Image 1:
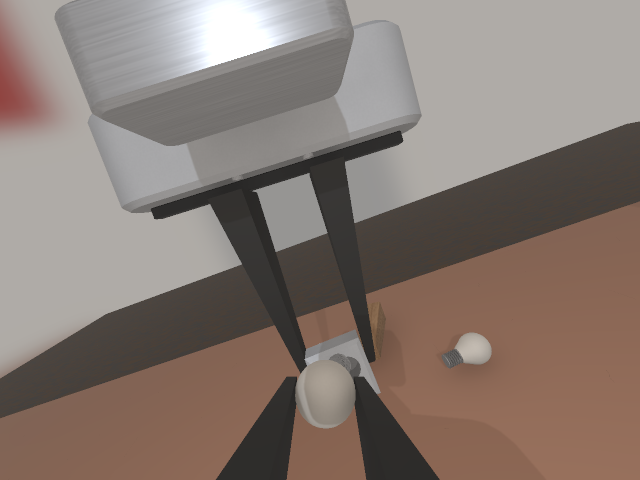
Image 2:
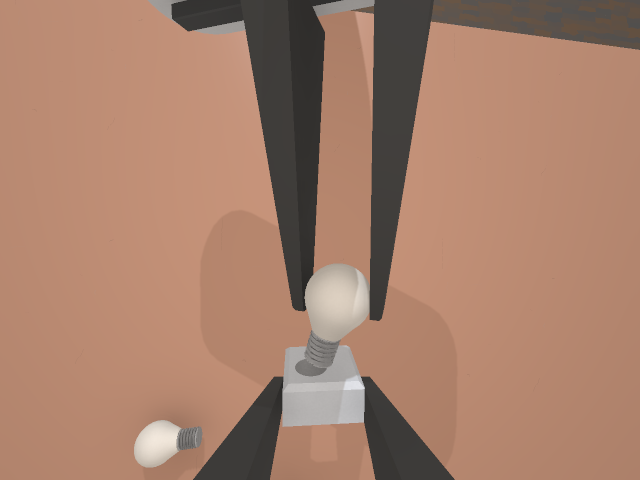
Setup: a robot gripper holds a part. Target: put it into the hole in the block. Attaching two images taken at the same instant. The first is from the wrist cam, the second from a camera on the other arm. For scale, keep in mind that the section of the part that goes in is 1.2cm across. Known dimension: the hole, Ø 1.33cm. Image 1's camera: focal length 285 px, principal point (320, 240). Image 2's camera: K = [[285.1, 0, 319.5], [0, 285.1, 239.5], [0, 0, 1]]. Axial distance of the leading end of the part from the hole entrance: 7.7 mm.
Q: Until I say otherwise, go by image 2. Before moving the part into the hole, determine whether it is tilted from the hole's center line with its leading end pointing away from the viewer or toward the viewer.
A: Away
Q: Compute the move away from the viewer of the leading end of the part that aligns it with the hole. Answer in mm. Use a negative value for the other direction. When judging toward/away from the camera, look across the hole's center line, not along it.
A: 6.9
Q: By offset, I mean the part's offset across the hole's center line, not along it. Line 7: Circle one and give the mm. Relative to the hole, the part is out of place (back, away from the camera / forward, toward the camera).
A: Forward, toward the camera, 6.9 mm
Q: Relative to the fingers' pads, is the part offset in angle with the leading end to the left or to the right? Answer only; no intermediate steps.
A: Left
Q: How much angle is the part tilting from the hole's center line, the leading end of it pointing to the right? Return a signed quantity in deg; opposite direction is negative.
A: -15.5
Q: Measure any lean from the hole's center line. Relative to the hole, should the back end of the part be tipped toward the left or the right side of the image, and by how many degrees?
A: Toward the left side, 15.5 degrees
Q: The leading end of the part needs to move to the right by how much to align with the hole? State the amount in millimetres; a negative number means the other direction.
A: -2.9
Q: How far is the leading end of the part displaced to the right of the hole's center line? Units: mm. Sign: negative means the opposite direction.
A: 2.9
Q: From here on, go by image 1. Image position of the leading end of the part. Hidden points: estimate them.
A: (339, 364)
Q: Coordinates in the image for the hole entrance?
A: (348, 369)
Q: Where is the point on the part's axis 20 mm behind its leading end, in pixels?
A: (329, 384)
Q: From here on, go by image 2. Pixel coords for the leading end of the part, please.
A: (318, 358)
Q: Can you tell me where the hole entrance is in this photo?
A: (311, 366)
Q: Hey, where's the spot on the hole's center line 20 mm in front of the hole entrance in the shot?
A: (311, 321)
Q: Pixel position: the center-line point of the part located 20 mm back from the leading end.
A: (333, 313)
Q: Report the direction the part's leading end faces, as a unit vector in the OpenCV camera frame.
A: [-0.28, 0.94, 0.20]
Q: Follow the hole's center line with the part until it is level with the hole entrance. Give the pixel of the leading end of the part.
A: (318, 376)
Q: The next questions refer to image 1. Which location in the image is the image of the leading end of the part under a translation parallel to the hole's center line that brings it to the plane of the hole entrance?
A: (338, 358)
